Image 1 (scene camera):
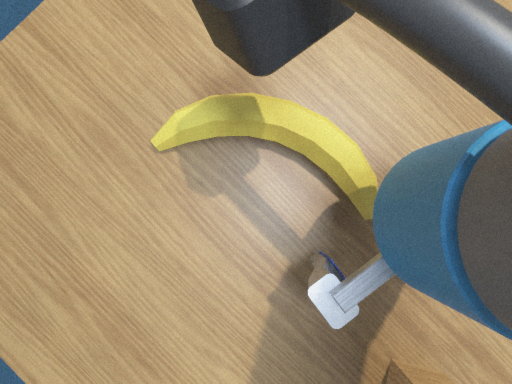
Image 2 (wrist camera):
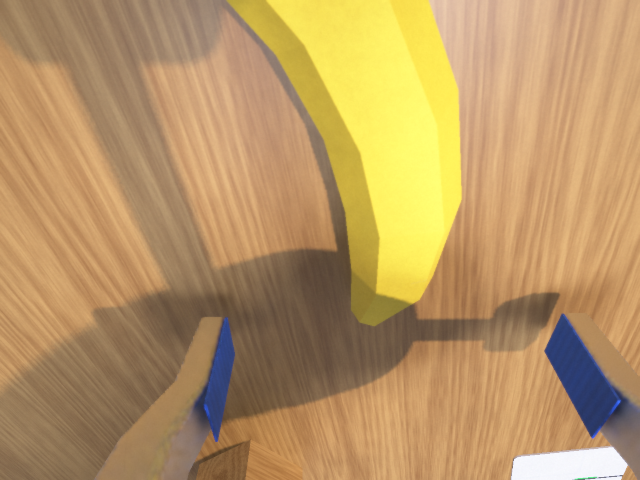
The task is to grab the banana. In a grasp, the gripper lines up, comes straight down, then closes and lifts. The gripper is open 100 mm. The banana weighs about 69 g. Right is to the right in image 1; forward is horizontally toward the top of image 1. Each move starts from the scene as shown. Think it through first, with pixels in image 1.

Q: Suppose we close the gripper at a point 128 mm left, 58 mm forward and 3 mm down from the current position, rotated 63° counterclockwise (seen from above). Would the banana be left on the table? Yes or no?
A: Open fingertips: [182, 57] and [206, 201]
Their height above the table: 8 mm
Way in: clear.
The fingers overlap it by 15 mm from their tips.
Width at the pads: 26 mm
Once gripped, the pads press on it about 5° from head-on.
Weight: about 69 g
Center of mass: [278, 135], 59 mm horizontally from the middle of where it's gripped
The pads can hold that.
Answer: No

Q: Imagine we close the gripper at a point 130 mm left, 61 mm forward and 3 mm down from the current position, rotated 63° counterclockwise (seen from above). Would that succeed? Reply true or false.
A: Open fingertips: [180, 52] and [204, 196]
Their height above the table: 7 mm
Way in: clear.
The fingers overlap it by 16 mm from their tips.
Width at the pads: 26 mm
Once gripped, the pads press on it about 5° from head-on.
Weight: about 69 g
Center of mass: [278, 135], 60 mm horizontally from the middle of where it's gripped
The pads can hold that.
Answer: true

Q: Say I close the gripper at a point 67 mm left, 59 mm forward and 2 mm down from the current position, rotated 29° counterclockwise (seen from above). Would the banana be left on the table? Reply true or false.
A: Open fingertips: [254, 193] and [314, 60]
Their height above the table: 8 mm
Way in: clear.
The fingers overlap it by 17 mm from their tips.
Width at the pads: 30 mm
Once gripped, the pads press on it about 5° from head-on.
Weight: about 69 g
Center of mass: [278, 135], 10 mm horizontally from the middle of where it's gripped
The pads can hold that.
Answer: false

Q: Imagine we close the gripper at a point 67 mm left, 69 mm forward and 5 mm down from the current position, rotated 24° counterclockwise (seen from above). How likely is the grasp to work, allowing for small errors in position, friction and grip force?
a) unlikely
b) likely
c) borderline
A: Open fingertips: [248, 177] and [318, 51]
Their height above the table: 5 mm
Way in: clear.
The fingers overlap it by 20 mm from their tips.
Width at the pads: 31 mm
Once gripped, the pads press on it about 5° from head-on.
Weight: about 69 g
Center of mass: [278, 135], 10 mm horizontally from the middle of where it's gripped
The pads can hold that.
Answer: b
